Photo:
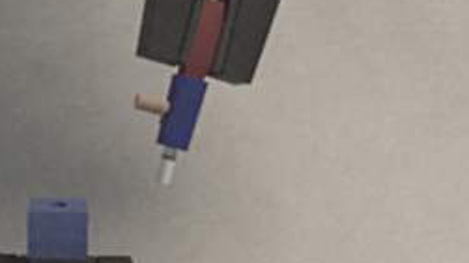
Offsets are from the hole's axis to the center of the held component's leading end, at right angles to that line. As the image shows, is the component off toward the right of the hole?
Yes

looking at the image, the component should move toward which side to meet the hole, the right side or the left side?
the left side

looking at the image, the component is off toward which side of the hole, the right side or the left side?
the right side

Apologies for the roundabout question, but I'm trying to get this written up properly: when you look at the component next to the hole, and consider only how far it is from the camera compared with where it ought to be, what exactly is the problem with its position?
It's too far from the camera

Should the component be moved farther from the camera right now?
No

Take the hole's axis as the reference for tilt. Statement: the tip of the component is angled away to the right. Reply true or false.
false

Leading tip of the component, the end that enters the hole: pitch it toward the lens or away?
Away

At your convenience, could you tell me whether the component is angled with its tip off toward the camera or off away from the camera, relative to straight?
Toward

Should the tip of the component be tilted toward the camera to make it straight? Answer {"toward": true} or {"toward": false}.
{"toward": false}
